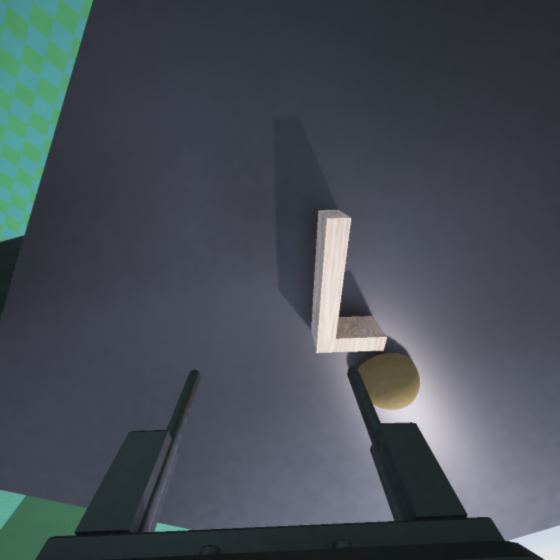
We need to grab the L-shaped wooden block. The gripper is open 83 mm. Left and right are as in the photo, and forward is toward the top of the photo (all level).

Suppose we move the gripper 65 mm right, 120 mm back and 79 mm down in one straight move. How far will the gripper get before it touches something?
About 142 mm
